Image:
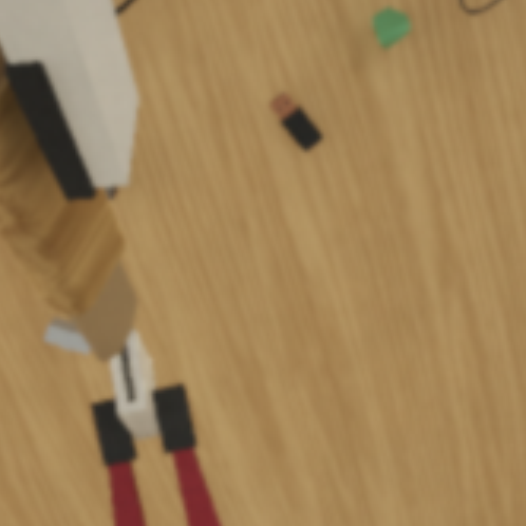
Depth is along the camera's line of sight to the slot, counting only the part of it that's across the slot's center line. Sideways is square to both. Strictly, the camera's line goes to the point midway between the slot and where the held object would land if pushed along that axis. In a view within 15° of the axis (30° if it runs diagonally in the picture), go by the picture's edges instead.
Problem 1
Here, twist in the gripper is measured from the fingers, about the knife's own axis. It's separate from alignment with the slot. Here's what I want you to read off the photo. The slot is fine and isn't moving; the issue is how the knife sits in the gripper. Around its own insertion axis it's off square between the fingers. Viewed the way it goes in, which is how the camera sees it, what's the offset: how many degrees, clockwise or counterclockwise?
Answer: 24 degrees clockwise
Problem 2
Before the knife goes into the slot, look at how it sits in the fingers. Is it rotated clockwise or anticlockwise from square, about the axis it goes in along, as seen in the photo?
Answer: It's rotated clockwise from square.
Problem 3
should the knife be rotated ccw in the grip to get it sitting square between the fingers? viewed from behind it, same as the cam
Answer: yes
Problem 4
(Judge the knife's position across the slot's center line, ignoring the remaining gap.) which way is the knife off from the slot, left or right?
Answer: right
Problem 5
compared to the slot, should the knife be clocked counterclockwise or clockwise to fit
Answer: counterclockwise
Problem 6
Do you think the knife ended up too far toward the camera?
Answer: Yes
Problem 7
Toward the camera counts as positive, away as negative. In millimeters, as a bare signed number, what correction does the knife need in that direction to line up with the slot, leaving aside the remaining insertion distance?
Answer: -5.7
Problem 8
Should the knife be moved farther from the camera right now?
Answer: Yes
